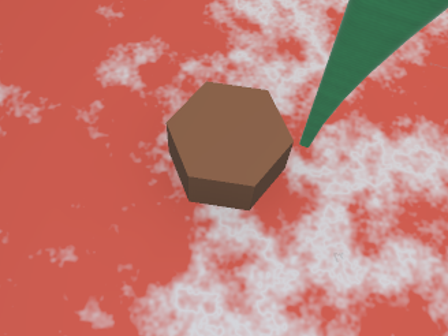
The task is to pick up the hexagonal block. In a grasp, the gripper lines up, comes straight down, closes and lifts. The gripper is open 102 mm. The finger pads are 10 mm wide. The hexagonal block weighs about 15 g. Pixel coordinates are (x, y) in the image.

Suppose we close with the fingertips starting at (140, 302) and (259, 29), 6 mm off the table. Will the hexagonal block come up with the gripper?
Yes.
